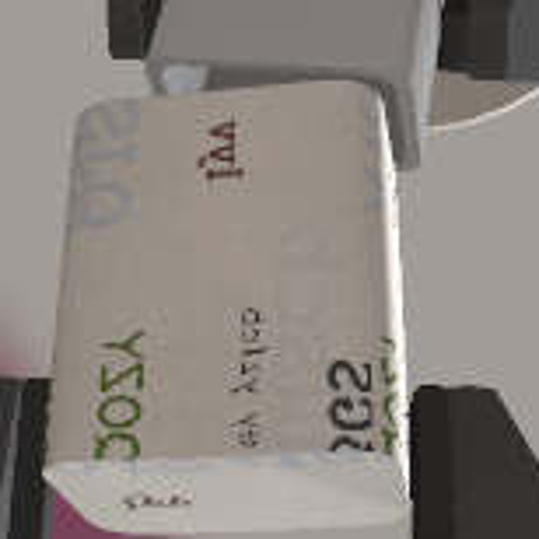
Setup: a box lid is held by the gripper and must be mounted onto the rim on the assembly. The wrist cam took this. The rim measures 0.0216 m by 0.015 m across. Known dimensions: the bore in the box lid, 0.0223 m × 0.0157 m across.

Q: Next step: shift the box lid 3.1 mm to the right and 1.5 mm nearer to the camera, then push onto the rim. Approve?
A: Not yet. Swing the box lid's rear end 10° to the left and 4° further from the camera, pivoting on its leading end. Then make that move, and slide it straight on.
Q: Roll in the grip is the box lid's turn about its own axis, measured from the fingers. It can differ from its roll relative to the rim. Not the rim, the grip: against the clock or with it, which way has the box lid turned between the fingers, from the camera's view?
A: against
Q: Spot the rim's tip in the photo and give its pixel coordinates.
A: (285,117)
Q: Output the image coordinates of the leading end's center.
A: (239,150)
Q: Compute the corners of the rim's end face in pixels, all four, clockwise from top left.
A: (138,56), (410,71), (422,174), (179,155)
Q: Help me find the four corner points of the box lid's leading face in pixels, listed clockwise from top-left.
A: (64,102), (377,71), (398,192), (124,215)
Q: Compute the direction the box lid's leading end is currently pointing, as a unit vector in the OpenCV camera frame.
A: [0.01, -0.81, 0.59]
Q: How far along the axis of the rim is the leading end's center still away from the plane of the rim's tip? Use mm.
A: 3.1 mm
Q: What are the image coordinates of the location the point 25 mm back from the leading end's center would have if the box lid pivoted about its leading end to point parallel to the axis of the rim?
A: (173,440)
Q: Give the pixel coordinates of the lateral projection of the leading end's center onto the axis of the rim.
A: (279,149)
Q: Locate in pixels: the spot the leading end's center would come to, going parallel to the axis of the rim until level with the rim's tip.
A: (247,118)
